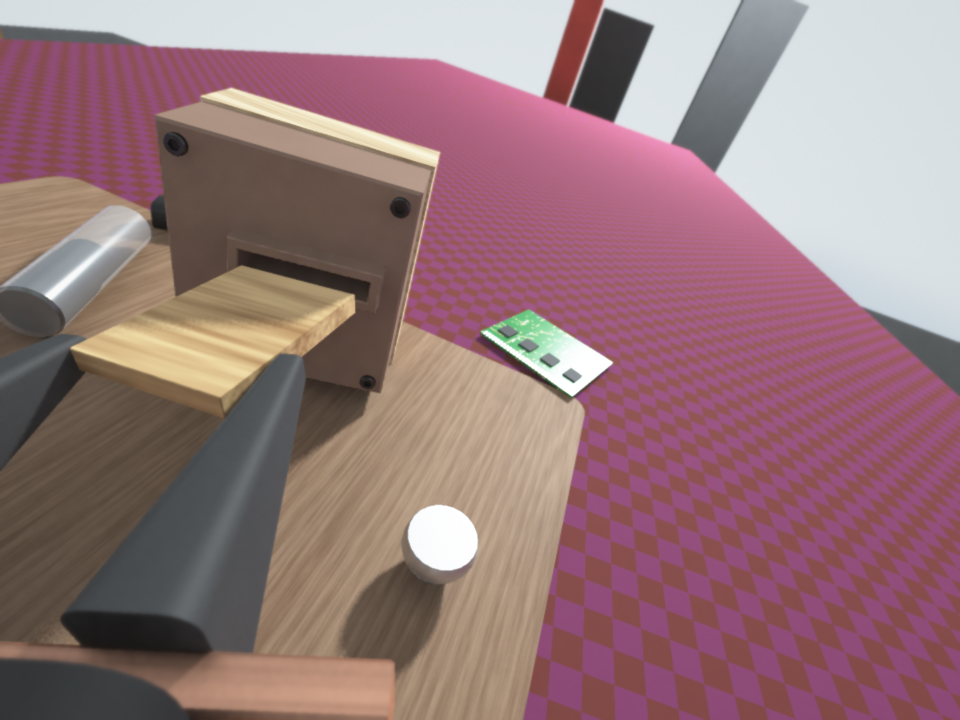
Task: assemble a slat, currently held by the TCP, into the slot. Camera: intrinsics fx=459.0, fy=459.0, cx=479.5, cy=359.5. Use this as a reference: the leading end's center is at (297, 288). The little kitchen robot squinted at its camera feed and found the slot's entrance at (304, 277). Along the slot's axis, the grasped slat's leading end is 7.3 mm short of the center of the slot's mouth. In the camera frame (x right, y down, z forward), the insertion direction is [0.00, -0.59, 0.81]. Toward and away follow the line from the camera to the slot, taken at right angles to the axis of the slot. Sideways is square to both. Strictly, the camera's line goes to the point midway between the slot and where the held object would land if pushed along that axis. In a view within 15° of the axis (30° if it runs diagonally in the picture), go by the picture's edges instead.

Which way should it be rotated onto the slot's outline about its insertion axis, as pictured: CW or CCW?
CW

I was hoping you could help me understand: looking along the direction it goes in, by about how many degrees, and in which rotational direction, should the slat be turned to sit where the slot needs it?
10° clockwise

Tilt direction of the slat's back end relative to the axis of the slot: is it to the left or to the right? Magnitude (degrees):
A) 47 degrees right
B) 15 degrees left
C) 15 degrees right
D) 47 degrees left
B

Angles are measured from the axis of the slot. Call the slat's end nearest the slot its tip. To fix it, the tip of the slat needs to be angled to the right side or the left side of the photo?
It needs to be angled to the left side.
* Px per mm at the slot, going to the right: 3.6
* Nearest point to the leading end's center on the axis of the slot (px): (296, 288)
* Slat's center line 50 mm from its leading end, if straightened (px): (218, 402)
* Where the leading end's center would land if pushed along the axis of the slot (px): (305, 277)
